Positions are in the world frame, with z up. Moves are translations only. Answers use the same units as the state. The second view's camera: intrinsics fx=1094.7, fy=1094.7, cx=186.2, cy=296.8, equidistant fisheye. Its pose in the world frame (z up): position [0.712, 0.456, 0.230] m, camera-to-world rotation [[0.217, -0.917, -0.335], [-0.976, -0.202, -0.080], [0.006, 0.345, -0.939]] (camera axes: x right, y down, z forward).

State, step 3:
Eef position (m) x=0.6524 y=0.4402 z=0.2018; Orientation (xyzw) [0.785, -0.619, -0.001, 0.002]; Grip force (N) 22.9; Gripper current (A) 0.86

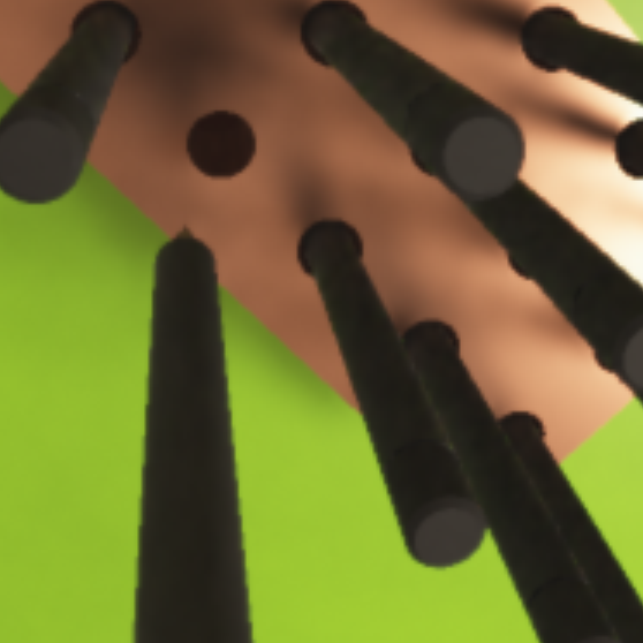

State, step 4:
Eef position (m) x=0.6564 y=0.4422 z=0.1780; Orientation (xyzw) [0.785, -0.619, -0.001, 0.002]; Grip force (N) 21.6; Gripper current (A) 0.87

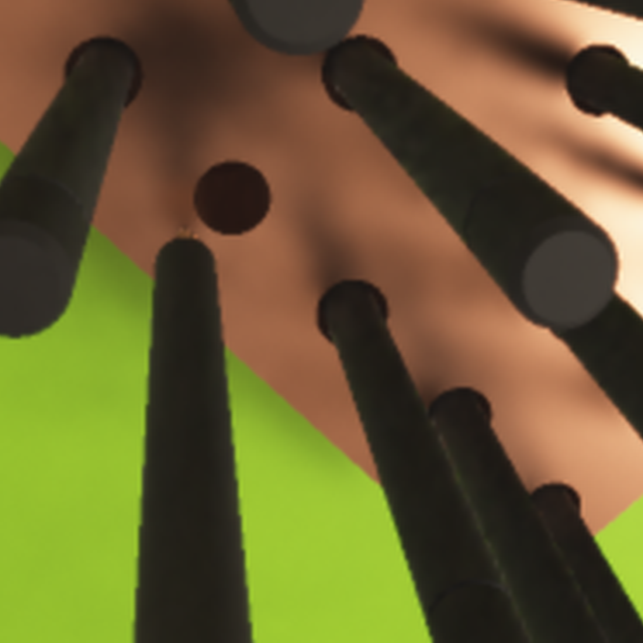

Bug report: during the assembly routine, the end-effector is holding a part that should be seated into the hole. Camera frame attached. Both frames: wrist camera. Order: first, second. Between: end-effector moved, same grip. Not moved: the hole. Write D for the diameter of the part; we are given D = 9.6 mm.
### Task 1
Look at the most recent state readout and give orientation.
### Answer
[0.785, -0.619, -0.001, 0.002]
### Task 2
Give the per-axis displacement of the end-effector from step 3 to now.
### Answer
x=0.0040 y=0.0020 z=-0.0238
